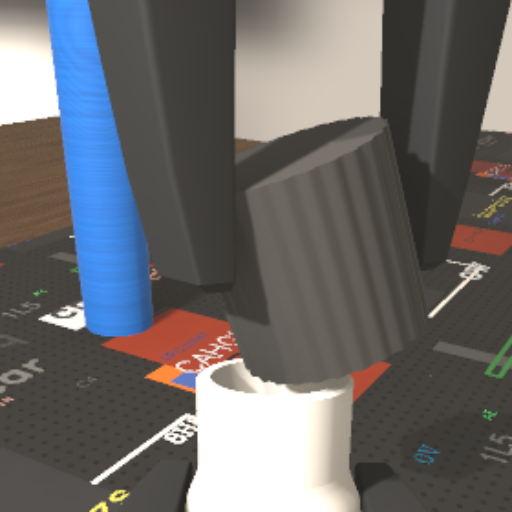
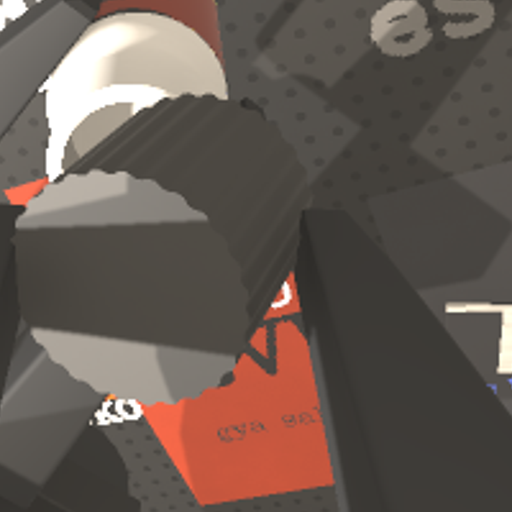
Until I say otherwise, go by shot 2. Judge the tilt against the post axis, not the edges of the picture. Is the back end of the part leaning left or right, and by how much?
Left, 21.3°
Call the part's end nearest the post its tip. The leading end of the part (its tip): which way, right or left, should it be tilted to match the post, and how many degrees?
Left, 21.3°
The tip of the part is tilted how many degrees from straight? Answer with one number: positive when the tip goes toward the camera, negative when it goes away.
-2.9°
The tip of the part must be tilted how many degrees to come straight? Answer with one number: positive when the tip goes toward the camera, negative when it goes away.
+2.9°
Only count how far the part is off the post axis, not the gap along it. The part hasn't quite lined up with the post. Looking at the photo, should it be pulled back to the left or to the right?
It should be pulled back to the left.
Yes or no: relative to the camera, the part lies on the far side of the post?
Yes
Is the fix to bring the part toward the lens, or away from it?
Toward the lens, 1.9 mm.
